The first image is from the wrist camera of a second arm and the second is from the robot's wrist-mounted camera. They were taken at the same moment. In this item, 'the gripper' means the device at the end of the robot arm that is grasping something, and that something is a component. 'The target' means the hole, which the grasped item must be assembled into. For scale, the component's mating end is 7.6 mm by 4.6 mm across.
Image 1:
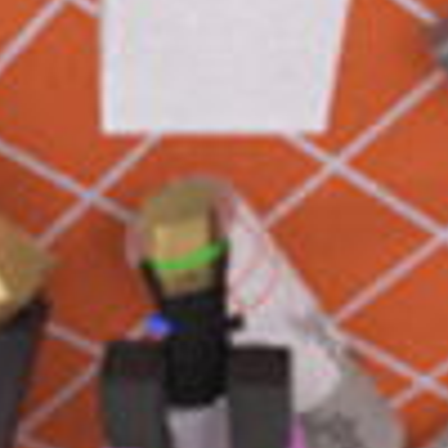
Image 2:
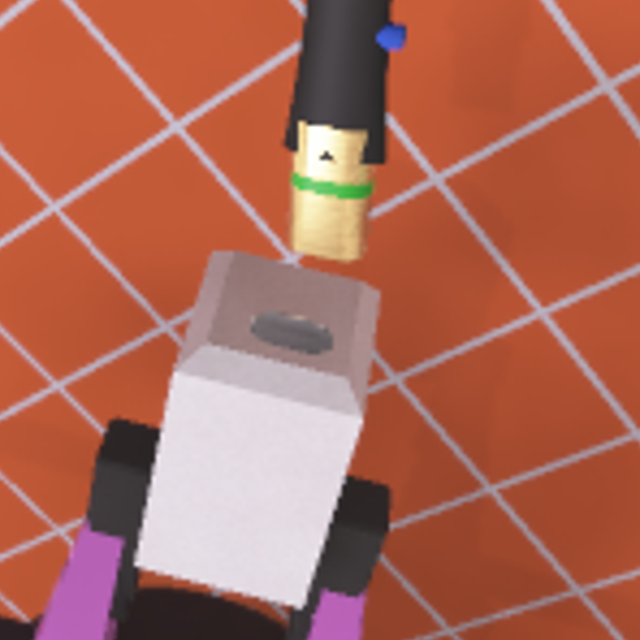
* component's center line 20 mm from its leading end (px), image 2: (345, 37)
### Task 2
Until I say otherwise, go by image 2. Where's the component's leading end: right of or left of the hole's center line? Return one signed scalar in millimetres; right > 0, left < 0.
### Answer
1.1
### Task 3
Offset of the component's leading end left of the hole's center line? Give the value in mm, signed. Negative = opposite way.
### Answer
-1.1
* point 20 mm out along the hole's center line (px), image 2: (336, 162)
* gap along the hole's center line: 12.2 mm
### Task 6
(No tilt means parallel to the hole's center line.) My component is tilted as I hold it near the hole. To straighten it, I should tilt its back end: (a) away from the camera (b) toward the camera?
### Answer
b
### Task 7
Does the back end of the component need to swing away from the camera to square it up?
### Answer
No
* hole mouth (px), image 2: (291, 332)
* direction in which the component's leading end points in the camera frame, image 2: [-0.04, 0.87, 0.48]
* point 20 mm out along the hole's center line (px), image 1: (181, 239)
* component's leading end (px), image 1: (177, 203)
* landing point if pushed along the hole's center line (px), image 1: (185, 110)
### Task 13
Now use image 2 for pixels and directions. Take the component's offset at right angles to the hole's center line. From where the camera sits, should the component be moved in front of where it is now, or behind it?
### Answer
behind
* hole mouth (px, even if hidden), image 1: (195, 93)
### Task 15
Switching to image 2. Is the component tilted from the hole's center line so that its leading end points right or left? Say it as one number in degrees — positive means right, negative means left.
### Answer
9
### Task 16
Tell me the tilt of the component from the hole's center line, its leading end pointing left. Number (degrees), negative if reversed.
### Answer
-9
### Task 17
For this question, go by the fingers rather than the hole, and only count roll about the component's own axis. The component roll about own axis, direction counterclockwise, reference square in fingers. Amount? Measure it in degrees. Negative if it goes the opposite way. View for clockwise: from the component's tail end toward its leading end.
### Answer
-23
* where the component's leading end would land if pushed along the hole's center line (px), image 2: (299, 348)
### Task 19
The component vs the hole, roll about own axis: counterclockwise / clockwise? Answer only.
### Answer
clockwise
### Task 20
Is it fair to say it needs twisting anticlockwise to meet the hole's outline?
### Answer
Yes
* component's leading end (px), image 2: (326, 248)
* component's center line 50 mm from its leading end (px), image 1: (211, 428)
